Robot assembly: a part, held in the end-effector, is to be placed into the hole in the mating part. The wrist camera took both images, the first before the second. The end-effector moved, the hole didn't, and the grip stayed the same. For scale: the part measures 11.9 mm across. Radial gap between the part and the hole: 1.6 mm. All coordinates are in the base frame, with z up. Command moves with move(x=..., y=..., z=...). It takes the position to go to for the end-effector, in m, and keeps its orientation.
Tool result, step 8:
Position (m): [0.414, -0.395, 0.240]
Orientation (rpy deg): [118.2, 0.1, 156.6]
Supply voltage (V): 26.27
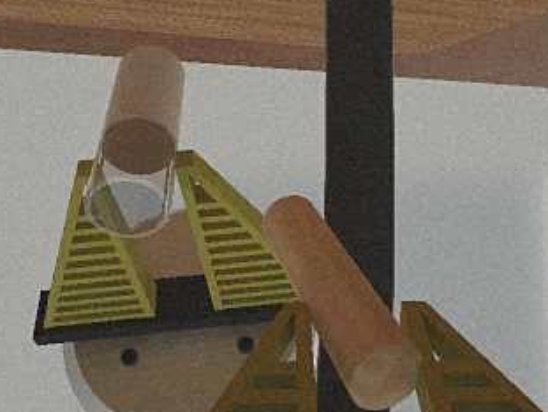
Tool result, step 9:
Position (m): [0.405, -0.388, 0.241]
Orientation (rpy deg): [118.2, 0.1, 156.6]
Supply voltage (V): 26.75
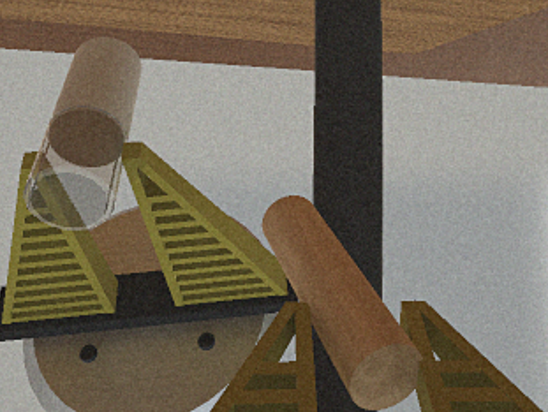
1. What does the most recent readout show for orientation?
[118.2, 0.1, 156.6]

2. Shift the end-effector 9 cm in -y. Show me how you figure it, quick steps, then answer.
Now at [0.405, -0.388, 0.241]
Move by [0.000, -0.090, 0.000]
x: 0.405 + 0.000 = 0.405
y: -0.388 - 0.090 = -0.478
z: 0.241 + 0.000 = 0.241
Answer: move(x=0.405, y=-0.478, z=0.241)

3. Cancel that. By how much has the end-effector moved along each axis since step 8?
[-0.009, 0.007, 0.001]
